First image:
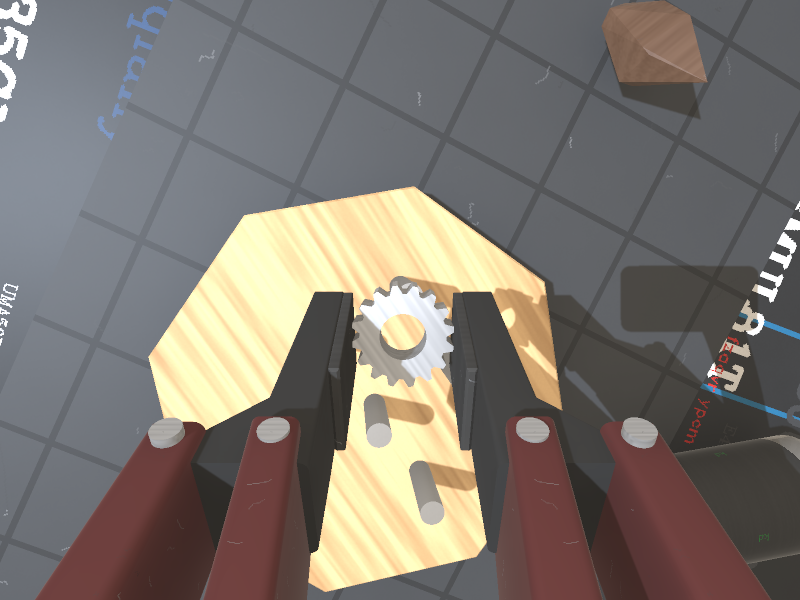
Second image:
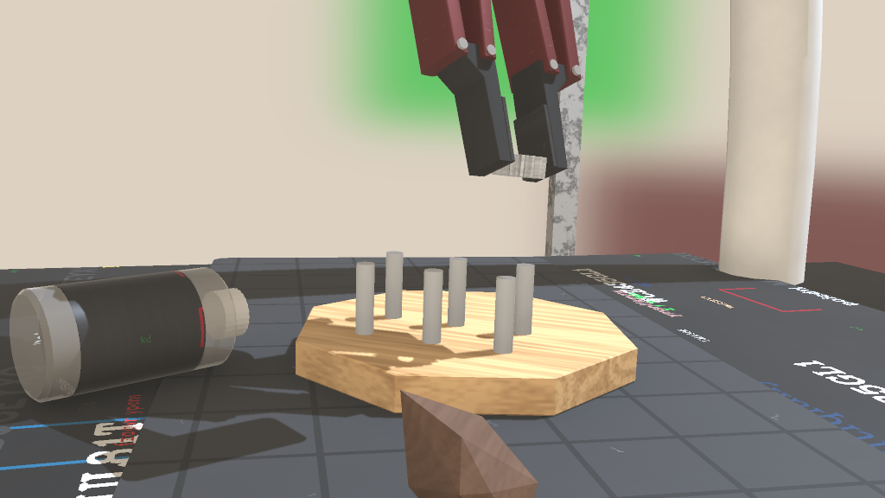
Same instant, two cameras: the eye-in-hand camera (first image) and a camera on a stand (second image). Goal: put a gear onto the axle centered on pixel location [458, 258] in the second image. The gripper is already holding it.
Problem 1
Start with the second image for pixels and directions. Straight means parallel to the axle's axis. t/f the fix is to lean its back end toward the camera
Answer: true
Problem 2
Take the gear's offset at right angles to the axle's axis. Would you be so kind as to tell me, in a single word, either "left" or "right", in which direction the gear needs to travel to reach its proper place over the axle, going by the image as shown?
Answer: left
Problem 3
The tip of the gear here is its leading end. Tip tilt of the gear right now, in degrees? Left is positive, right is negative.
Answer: +3.2°
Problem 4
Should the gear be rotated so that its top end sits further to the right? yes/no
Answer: no
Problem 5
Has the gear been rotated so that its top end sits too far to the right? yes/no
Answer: yes
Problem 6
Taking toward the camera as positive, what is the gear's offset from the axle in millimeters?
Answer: 34.5 mm
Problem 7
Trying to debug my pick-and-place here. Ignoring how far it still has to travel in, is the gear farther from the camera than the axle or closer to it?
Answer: Closer
